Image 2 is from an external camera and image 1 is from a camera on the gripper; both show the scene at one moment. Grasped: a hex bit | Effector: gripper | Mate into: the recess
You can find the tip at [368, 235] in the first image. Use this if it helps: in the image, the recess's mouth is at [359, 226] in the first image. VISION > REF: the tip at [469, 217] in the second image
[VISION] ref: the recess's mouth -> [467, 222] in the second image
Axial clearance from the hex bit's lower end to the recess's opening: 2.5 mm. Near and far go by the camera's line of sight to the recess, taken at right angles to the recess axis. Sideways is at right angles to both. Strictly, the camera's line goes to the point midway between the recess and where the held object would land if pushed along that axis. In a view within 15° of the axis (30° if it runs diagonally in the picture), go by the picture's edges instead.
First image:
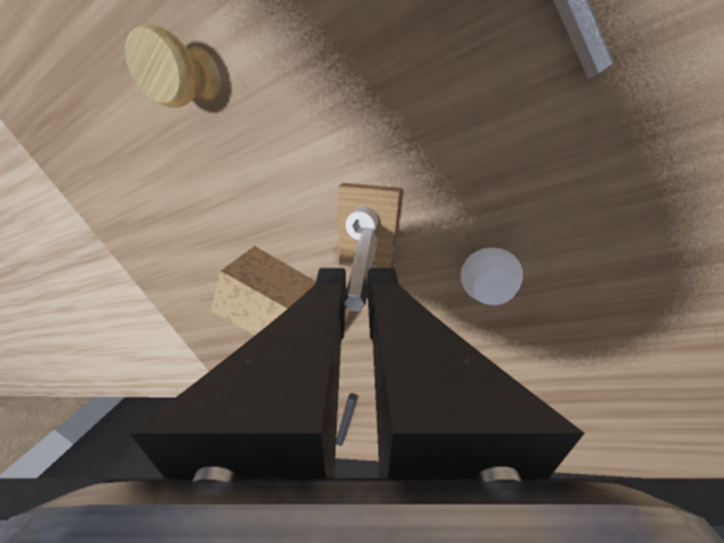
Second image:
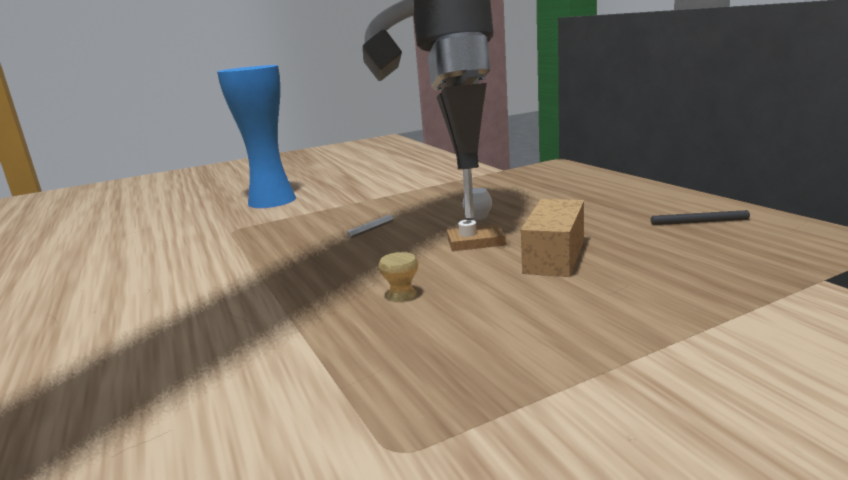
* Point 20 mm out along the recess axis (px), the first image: [349, 242]
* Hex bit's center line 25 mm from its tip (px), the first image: [363, 259]
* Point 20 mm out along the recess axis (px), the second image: [465, 199]
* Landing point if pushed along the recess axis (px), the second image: [469, 220]
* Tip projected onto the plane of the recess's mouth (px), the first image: [369, 233]
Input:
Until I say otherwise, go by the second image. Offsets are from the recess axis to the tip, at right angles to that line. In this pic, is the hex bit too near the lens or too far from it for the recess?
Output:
Too far
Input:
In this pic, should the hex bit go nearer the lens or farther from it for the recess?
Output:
Nearer
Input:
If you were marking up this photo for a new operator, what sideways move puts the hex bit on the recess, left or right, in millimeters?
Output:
Left, 2.4 mm
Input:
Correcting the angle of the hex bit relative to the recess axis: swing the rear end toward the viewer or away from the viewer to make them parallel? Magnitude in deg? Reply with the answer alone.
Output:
7.1° toward
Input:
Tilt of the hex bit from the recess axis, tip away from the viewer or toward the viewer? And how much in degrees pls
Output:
7.1° toward
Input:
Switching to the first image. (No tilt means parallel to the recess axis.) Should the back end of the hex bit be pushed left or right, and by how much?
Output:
Left, 6.9°
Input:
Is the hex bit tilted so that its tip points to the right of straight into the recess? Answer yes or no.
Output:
no
